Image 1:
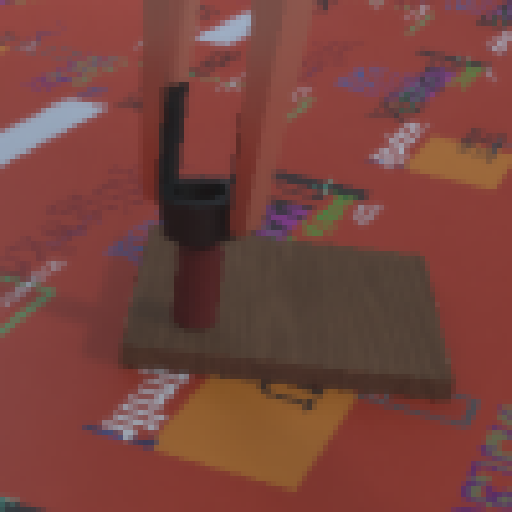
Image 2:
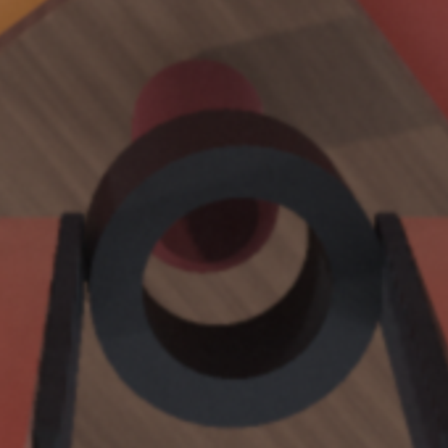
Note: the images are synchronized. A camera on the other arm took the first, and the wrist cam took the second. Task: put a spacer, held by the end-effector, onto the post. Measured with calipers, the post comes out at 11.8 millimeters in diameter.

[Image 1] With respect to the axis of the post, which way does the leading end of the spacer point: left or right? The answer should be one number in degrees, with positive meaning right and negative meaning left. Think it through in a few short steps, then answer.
Leading end at (202, 229)
10 mm back along its center line: (201, 192)
If it were straight, that would be at (206, 192)
The difference has a component of 5.0 px left
At about 4.06 px/mm, that's 5.0 / 4.06 = 1.2 mm
Its tail end leans asin(1.2 / 10) = 7° that way, so its leading end points right
So: 7
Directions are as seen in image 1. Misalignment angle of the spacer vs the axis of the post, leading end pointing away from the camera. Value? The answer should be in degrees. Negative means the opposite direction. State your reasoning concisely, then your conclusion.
If it were straight, the spacer would be seen about 68° from end-on
It's seen about 67° from end-on
Its tail end leans 68 - 67 = 1° towards the camera, so its leading end points away from the camera
So: 1
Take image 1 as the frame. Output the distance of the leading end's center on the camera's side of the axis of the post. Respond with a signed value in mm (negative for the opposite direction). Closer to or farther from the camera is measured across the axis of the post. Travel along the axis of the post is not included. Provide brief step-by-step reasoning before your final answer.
Image 1: leading end at (202, 229), post at (201, 243)
Image 2: leading end at (219, 240), post at (205, 213)
Let g be the gap along the axis, d the offset away from image 1's camera, and s the offset to the right in image 1
s ≈ -0.3 mm
In image 1 it looks 3.5 mm out along the axis: 0.92 g + 0.38 d = 3.5
In image 2 it looks 2.1 mm out along the axis: 0.4 g + 0.76 d + 0.51 s = 2.1
Solving: g = 3.3 mm, d = 1.2 mm
So: -1.2
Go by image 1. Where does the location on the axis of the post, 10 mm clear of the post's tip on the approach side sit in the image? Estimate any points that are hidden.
(205, 206)
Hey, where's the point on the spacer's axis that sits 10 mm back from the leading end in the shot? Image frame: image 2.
(237, 287)
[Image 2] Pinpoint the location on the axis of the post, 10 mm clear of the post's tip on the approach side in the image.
(209, 269)
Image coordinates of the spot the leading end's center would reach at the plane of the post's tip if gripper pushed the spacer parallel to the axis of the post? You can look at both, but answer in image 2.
(218, 223)
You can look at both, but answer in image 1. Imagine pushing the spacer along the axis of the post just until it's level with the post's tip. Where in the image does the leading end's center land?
(200, 241)
